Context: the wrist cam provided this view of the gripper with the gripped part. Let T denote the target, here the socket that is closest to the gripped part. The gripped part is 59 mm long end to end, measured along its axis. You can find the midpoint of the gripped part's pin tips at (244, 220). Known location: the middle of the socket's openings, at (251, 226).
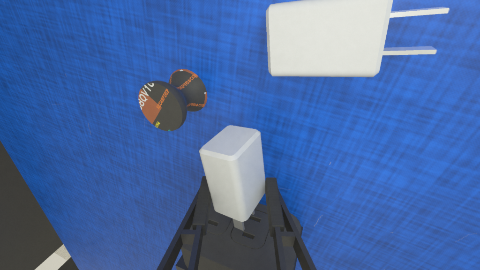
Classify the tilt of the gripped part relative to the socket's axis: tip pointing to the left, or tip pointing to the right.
right

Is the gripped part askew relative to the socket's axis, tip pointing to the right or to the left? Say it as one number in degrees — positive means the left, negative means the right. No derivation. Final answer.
-6

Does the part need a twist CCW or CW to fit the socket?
It needs an 8° twist CCW.

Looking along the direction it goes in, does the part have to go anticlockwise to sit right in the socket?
Yes

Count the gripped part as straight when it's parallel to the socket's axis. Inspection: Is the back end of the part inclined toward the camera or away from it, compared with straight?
The back end is inclined 3° away from the camera.

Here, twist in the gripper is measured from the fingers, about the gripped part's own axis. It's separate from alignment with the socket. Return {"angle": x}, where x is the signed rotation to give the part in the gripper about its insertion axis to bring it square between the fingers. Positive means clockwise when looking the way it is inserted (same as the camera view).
{"angle": -30}

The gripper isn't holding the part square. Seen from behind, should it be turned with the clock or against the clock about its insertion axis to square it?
It should be turned against the clock.

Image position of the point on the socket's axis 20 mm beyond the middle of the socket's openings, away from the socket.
(252, 205)

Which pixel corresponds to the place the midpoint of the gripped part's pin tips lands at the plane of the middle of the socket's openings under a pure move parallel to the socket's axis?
(245, 227)
